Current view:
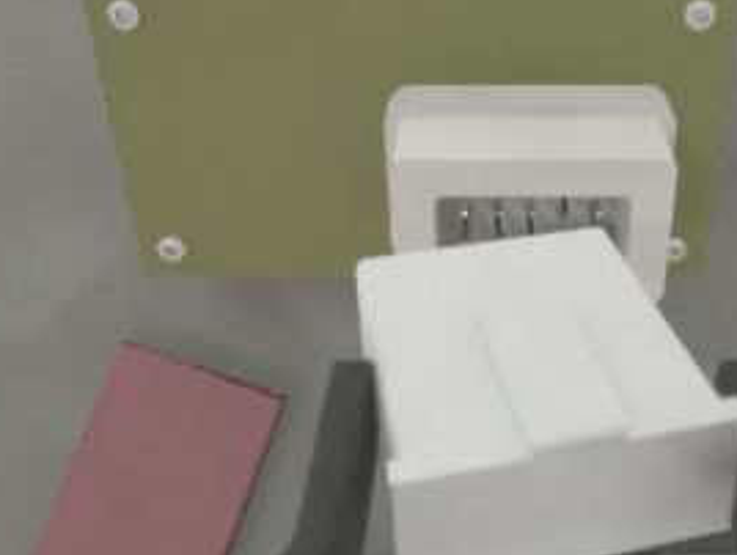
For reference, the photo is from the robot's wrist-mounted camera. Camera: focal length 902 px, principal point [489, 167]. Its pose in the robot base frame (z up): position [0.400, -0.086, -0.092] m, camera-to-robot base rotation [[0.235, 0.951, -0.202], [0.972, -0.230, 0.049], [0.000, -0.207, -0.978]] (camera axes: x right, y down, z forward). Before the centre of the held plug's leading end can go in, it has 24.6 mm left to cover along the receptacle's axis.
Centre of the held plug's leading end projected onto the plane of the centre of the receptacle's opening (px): [485, 166]
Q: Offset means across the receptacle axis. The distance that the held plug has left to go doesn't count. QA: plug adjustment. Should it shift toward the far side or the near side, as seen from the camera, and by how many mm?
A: Far side, 10.0 mm
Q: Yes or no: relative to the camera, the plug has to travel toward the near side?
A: No
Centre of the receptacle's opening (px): [532, 234]
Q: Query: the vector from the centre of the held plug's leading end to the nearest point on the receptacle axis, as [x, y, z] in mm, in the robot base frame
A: [8.6, 4.0, -6.4]
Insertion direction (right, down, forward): [0.00, -0.48, 0.88]
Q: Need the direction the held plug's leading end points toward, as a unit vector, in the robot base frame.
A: [-0.66, -0.09, -0.75]
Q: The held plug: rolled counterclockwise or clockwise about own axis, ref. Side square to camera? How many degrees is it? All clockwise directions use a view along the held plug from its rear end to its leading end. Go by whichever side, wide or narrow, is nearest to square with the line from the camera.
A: 18 deg clockwise
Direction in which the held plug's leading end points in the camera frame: [-0.24, -0.45, 0.86]
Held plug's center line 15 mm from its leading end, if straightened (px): [483, 399]
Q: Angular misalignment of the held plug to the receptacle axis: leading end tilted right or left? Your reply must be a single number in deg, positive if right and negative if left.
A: -14
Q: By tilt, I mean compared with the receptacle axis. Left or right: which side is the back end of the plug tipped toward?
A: Right
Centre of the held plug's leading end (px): [483, 289]
